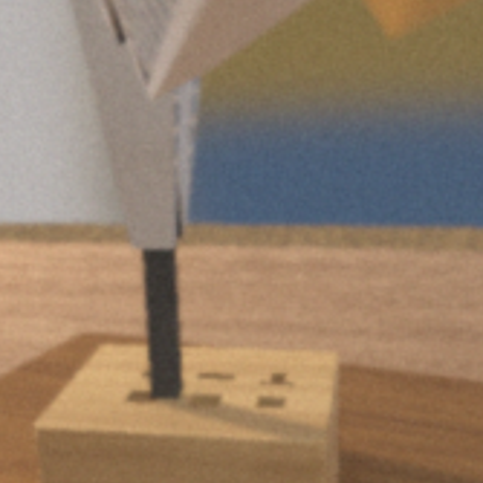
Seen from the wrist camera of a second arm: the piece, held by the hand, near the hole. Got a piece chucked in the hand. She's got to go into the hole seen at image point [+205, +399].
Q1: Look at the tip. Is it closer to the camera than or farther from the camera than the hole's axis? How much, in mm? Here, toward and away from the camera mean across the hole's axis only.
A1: Can't tell exactly from this view: somewhere between 5 mm closer and 5 mm farther. A closer look or another angle would help.

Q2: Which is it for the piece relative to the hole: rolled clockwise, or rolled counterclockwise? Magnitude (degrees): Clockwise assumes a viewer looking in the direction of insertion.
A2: Unclear from this view: somewhere between 23° clockwise and 24° counterclockwise. I'd look again from closer, or from another side.

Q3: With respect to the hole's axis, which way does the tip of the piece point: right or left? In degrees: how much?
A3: 0°

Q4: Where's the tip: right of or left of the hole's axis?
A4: Left

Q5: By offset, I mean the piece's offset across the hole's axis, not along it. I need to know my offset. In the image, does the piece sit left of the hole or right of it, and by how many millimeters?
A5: Left of it, 12 mm

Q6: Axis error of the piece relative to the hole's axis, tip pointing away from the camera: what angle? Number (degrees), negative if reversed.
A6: 0

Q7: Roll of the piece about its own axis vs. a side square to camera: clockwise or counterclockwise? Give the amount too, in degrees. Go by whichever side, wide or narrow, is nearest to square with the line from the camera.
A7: Unclear from this view: probably between 48° clockwise and 1° clockwise. I'd look again from closer, or from another side.
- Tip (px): [167, 393]
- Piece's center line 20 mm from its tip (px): [163, 330]
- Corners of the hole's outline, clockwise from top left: [193, 392], [224, 394], [218, 406], [187, 404]
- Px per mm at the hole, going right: 3.4
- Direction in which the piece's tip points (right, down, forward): [0.06, 0.98, 0.21]
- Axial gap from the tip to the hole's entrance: 1 mm
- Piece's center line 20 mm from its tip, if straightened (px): [163, 330]
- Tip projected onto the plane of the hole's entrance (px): [167, 397]
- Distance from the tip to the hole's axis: 12 mm
